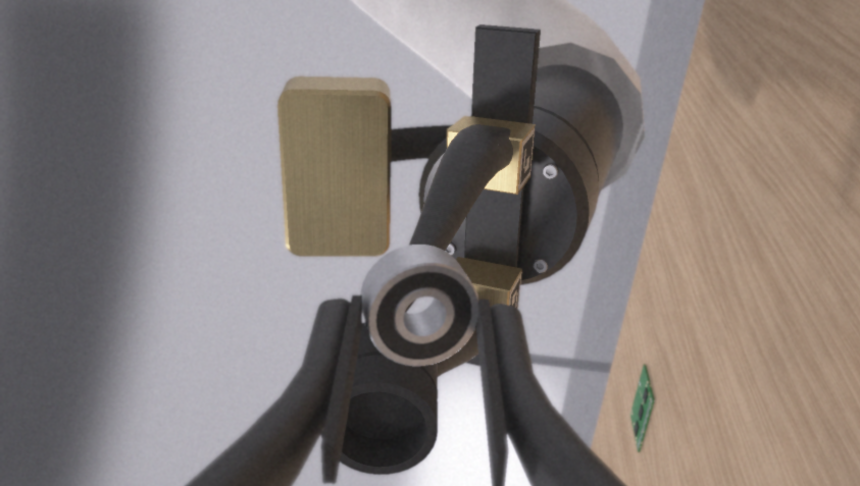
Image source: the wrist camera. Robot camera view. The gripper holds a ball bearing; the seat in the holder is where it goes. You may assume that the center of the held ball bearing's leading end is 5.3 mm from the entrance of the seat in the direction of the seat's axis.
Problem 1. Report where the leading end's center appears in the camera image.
[414, 294]
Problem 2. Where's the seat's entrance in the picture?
[379, 430]
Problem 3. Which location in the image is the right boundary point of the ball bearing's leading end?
[466, 293]
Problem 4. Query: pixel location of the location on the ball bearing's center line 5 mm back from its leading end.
[420, 308]
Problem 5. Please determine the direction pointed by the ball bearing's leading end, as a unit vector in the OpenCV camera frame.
[-0.23, -0.37, 0.90]
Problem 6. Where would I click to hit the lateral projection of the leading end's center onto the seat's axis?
[377, 449]
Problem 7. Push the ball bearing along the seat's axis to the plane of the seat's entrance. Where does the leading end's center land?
[415, 279]
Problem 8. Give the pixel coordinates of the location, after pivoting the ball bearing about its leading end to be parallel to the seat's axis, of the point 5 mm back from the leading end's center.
[413, 310]
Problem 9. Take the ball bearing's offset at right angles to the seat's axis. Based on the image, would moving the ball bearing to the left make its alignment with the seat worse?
No
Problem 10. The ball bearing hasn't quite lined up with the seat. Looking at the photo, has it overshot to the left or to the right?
It has overshot to the right.
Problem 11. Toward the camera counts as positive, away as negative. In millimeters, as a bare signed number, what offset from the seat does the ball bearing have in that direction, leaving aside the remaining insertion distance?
34.6
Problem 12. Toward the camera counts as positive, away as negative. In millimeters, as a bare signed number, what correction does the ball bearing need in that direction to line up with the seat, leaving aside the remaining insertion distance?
-34.6
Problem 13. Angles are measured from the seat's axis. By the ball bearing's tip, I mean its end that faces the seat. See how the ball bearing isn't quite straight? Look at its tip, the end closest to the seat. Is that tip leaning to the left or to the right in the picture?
Left
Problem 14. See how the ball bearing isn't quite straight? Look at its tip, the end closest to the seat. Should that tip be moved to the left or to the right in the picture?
Right
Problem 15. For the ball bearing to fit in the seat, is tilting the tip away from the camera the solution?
No
